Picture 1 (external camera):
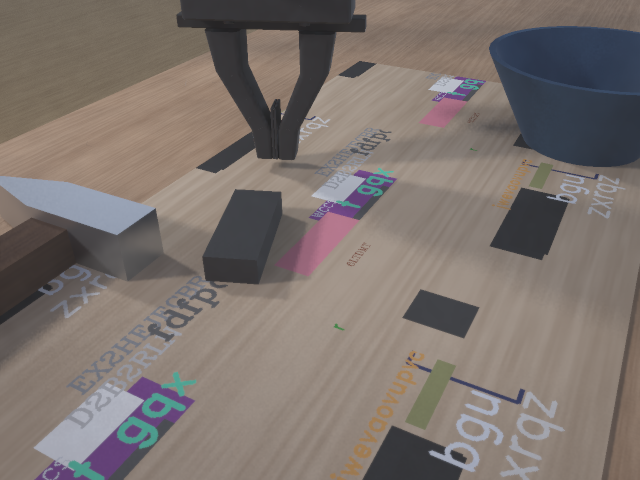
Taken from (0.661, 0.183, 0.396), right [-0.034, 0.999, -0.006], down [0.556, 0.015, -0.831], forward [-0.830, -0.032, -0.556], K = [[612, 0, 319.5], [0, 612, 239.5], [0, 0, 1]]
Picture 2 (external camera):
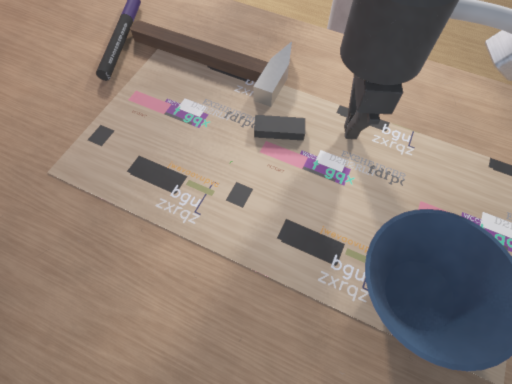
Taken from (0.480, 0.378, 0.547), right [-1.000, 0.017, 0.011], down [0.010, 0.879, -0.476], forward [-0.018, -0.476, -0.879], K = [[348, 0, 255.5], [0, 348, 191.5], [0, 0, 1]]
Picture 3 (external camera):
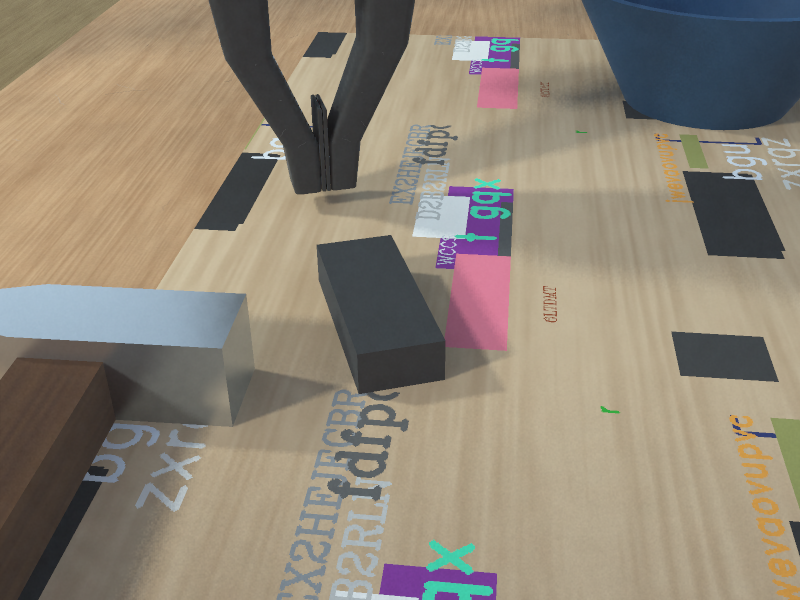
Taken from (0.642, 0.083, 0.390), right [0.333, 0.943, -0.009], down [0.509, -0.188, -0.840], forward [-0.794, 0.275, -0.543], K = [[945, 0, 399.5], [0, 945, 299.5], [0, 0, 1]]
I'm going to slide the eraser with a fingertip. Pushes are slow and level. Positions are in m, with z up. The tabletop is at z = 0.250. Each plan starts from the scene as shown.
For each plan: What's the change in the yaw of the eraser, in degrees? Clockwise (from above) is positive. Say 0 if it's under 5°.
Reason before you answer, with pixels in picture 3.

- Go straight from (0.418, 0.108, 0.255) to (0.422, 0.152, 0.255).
Center of mass: (376, 307)
Path: (216, 277) to (375, 256)
Looking along the push, its line passes 0.026 m left of the center of mass.
Pushing on the left turns it clockwise.
Answer: 42

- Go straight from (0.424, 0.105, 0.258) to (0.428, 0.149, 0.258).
Center of mass: (376, 307)
Path: (211, 283) to (371, 261)
Looking along the push, its line passes 0.020 m left of the center of mass.
Pushing on the left turns it clockwise.
Answer: 40
